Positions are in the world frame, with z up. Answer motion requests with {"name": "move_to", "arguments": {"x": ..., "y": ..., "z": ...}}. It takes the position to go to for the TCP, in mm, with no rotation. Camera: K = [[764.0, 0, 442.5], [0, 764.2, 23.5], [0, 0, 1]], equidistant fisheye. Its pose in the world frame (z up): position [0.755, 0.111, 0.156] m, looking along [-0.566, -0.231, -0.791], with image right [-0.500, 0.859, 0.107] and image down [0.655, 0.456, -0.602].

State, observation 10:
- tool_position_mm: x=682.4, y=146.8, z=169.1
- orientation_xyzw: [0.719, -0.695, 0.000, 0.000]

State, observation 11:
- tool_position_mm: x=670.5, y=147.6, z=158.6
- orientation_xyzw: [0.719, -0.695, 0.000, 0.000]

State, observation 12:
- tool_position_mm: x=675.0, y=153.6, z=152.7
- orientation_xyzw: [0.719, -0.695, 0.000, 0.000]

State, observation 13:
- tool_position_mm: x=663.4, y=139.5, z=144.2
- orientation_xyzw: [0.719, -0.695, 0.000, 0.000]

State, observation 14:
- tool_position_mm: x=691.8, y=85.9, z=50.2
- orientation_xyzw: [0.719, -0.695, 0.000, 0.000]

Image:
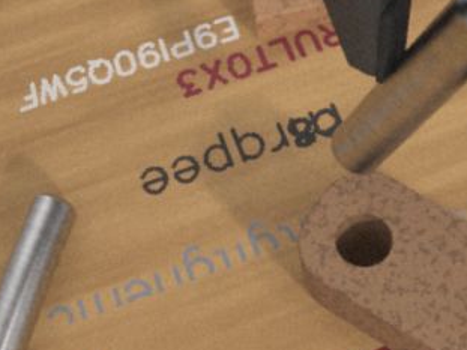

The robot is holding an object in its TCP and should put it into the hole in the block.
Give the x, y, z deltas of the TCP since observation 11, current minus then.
x=21.3, y=-61.7, z=-108.4
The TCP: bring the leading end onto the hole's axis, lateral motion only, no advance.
{"name": "move_to", "arguments": {"x": 702.6, "y": 95.5, "z": 50.2}}
